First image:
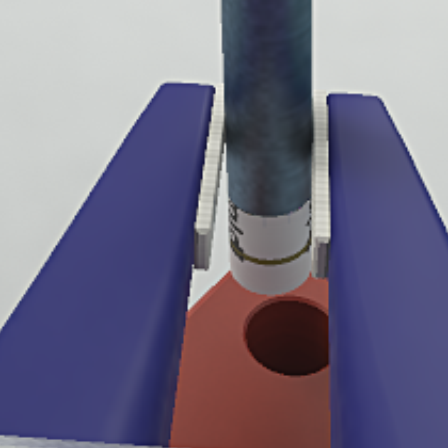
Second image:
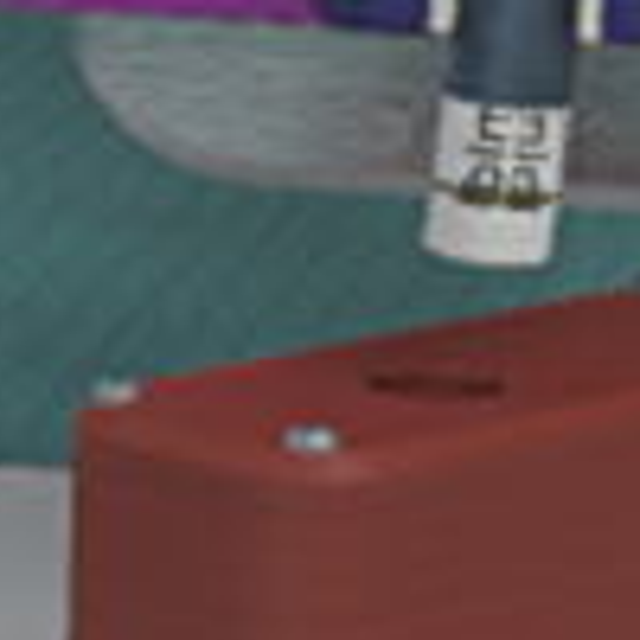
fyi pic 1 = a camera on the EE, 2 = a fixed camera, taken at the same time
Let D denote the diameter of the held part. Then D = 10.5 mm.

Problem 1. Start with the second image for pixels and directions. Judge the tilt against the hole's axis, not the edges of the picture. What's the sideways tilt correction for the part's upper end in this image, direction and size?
Left, 4°

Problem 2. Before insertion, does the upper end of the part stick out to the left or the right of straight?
right

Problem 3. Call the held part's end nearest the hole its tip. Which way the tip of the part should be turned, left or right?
It should be turned to the right.

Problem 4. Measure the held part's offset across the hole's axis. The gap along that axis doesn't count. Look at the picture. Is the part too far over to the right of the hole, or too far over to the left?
right

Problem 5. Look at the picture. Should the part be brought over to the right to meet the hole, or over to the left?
left

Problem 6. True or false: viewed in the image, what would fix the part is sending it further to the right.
False
